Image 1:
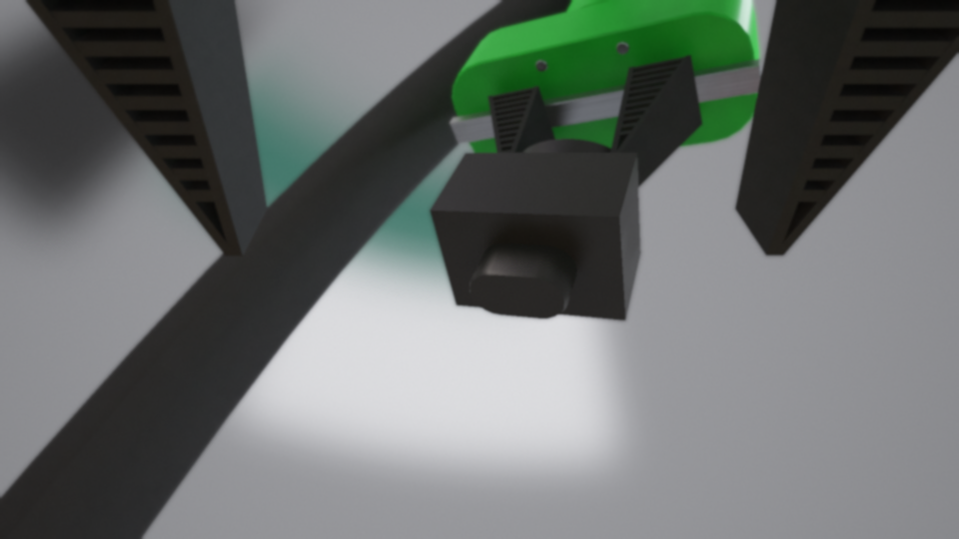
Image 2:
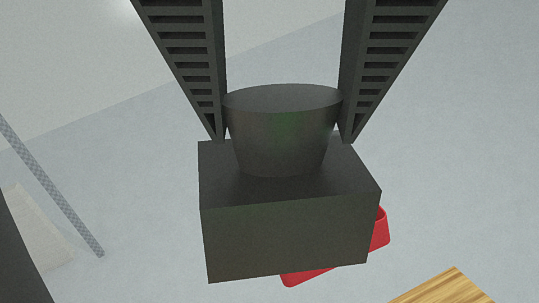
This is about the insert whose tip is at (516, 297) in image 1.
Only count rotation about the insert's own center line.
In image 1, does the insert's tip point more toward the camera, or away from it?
Toward
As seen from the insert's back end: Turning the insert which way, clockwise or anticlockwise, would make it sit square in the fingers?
Clockwise
